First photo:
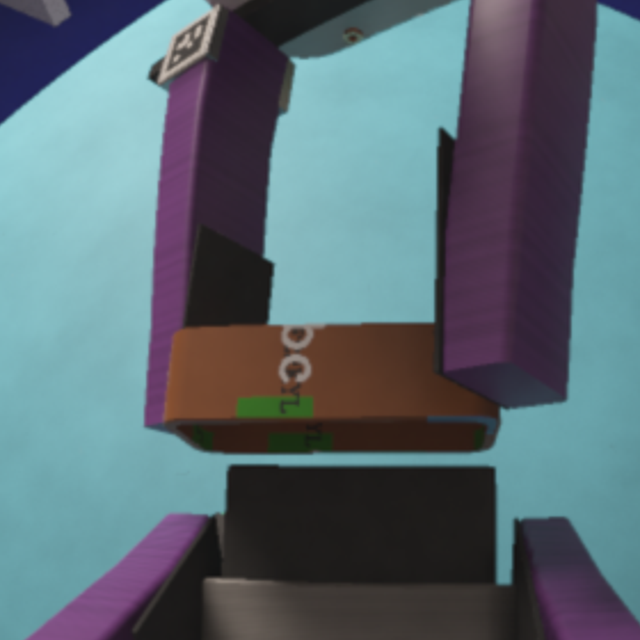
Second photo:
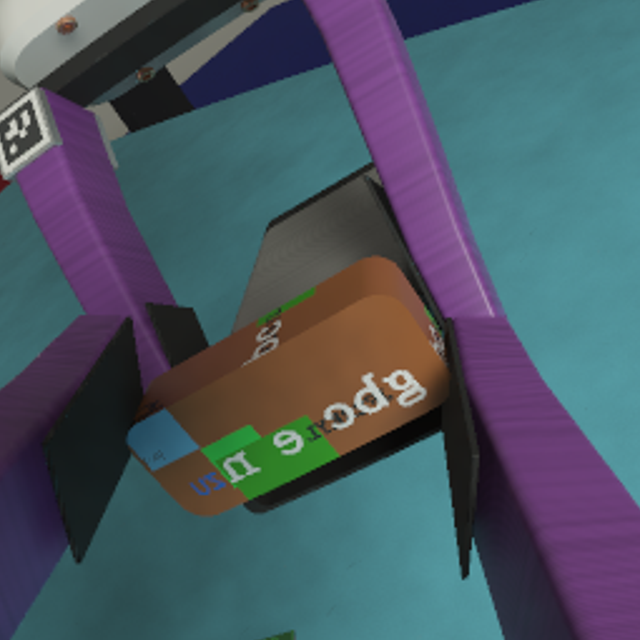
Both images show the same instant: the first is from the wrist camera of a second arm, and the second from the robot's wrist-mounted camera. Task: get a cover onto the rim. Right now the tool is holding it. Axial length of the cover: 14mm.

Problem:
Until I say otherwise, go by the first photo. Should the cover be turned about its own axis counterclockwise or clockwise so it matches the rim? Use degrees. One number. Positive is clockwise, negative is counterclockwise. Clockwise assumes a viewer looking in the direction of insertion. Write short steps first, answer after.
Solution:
Across its leading end, its midline runs from x=178, y=439 to x=497, y=437
Matched to the rim, that would run from x=179, y=439 to x=497, y=436
So it's rolled about 1° counterclockwise
Final answer: 1
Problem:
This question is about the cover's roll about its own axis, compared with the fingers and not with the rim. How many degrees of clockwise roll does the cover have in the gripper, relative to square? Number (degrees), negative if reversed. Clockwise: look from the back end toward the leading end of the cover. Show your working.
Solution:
Across its leading end, its midline runs from x=178, y=439 to x=497, y=437
Square in the fingers, that would run from x=223, y=457 to x=479, y=413
So it's rolled about 31° counterclockwise
Final answer: -31
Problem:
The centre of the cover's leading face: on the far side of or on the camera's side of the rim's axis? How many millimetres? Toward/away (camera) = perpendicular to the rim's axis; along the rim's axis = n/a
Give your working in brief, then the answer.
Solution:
The first photo: leading end at x=332, y=438, rim at x=363, y=474
The second photo: leading end at x=289, y=369, rim at x=331, y=440
Let g be the gap along the axis, d the offset away from the first photo's camera, and s the offset to the right in the first photo
s ≈ -5.1 mm
In the first photo it looks 5.3 mm out along the axis: 0.98 g - 0.18 d = 5.3
In the second photo it looks -11.3 mm out along the axis: 0.58 g + 0.59 d + 0.56 s = -11.3
Solving: g = 2.4 mm, d = -16.6 mm
Final answer: Camera's side, 16.6 mm
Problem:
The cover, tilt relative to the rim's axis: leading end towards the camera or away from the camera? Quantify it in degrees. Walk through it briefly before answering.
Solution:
Leading end at x=332, y=438
10 mm back along its center line: x=335, y=376
If it were straight, that would be at x=335, y=375
The difference has a component of 0.5 px away from the camera
At about 2.02 px/mm, that's 0.5 / 2.02 = 0.2 mm
Its back end leans asin(0.2 / 10) = 1° that way, so its leading end points towards the camera
Final answer: Towards, 1°
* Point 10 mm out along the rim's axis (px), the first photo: x=364, y=418
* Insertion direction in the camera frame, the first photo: [0.00, 0.97, -0.25]
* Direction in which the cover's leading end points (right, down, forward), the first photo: [0.01, 0.96, -0.27]
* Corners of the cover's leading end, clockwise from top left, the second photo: x=136, y=388, x=384, y=244, x=451, y=346, x=209, y=472
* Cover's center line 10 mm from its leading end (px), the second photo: x=285, y=402
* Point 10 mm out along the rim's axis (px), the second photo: x=329, y=474
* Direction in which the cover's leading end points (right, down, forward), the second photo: [-0.01, -0.33, 0.94]
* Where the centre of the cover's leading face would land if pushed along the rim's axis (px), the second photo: x=290, y=362
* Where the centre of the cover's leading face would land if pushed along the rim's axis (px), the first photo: x=332, y=453
